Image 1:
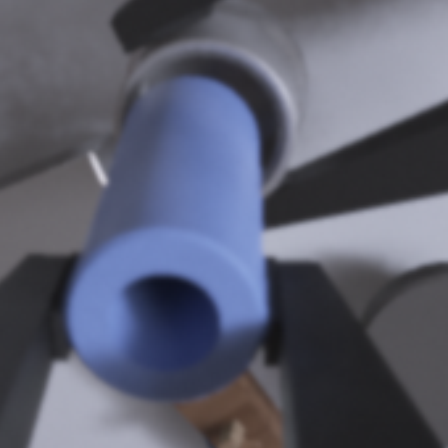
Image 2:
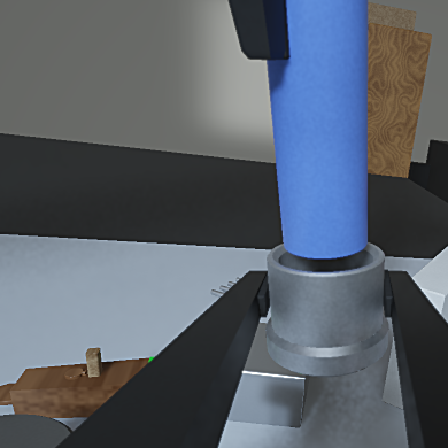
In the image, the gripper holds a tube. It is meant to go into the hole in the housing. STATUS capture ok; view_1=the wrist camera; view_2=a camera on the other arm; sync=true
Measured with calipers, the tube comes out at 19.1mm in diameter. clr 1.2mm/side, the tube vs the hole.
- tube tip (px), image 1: (190, 143)
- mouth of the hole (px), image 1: (203, 132)
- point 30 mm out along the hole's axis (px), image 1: (175, 218)
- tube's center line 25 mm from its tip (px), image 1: (180, 212)
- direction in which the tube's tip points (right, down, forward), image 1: [-0.01, -0.46, 0.89]
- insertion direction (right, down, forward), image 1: [0.07, -0.47, 0.88]
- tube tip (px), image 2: (325, 241)
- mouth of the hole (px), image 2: (326, 253)
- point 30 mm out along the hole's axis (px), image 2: (323, 110)
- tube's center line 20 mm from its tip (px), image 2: (321, 151)
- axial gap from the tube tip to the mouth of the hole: 2.1 mm
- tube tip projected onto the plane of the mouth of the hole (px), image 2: (326, 250)
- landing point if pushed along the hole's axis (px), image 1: (192, 138)
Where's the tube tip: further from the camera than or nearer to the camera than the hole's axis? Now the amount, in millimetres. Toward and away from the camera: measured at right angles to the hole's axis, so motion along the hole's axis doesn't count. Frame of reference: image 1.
1.4 mm further
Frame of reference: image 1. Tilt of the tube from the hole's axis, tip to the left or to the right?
left
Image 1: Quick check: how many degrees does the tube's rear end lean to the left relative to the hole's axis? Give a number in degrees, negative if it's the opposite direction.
-4
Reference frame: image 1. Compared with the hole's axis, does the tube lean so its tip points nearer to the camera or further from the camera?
further
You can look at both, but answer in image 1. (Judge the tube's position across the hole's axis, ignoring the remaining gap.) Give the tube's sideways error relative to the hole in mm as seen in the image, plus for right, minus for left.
-1.3 mm
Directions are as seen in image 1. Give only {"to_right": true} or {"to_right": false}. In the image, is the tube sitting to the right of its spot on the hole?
{"to_right": false}
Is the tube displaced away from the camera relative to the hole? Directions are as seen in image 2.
Yes
